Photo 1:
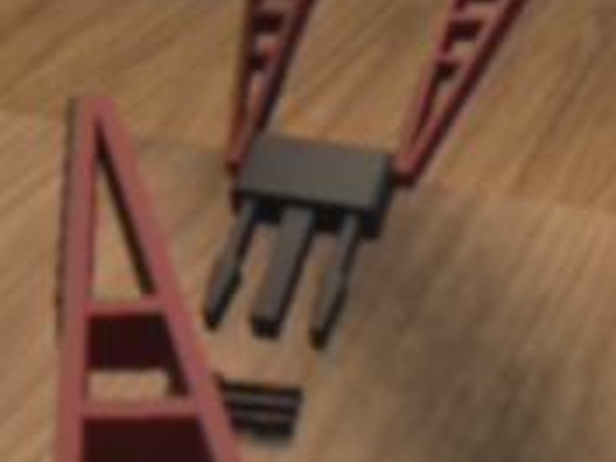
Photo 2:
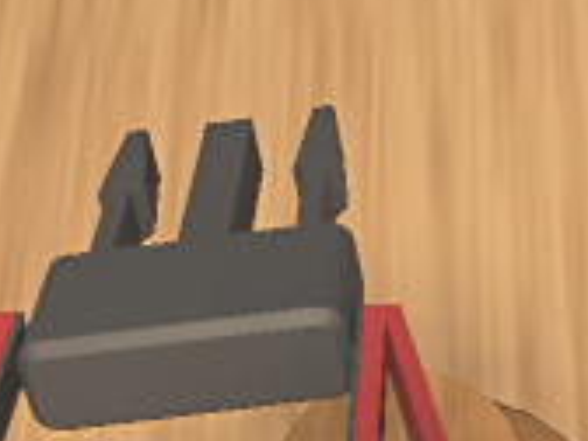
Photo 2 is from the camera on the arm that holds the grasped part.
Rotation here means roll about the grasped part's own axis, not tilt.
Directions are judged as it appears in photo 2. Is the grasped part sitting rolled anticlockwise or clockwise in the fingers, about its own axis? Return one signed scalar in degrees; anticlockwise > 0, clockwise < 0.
7
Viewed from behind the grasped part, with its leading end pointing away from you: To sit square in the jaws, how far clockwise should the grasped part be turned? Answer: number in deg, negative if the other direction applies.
7
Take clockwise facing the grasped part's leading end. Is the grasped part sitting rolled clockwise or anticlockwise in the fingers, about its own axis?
clockwise
